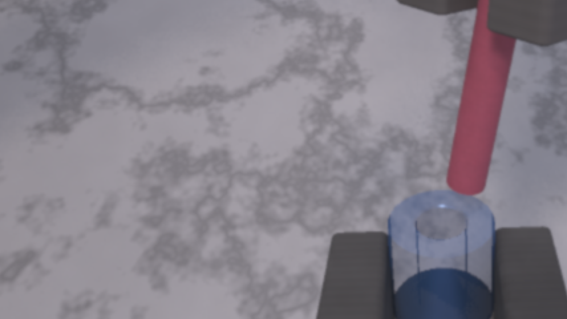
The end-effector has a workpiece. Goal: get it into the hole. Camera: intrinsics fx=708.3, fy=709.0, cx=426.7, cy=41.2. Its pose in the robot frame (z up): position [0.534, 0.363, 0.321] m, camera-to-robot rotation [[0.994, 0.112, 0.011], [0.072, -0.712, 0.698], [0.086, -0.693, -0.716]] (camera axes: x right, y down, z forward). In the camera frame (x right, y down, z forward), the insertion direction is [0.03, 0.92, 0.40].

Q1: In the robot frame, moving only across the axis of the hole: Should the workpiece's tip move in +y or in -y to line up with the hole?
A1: +y

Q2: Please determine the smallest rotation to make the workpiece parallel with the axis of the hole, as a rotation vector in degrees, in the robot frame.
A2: [-2, -9, 3]

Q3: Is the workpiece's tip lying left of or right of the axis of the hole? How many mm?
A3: Right, 5 mm

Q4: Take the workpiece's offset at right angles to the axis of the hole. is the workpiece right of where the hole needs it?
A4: yes

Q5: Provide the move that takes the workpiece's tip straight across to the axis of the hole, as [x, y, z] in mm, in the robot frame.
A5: [-4.7, 0.8, -1.0]

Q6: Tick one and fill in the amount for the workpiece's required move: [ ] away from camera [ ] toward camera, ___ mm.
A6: Away from camera, 1 mm

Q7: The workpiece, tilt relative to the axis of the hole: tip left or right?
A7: Left

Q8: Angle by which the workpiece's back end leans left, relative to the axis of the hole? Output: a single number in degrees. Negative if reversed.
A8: -10
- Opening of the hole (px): (441, 221)
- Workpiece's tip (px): (465, 182)
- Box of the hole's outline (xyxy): [415, 206, 466, 238]
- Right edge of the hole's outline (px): (466, 221)
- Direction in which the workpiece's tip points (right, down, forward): [-0.14, 0.90, 0.42]
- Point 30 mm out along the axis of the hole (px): (437, 79)
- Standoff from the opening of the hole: 10 mm
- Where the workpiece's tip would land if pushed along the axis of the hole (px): (466, 225)
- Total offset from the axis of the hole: 5 mm
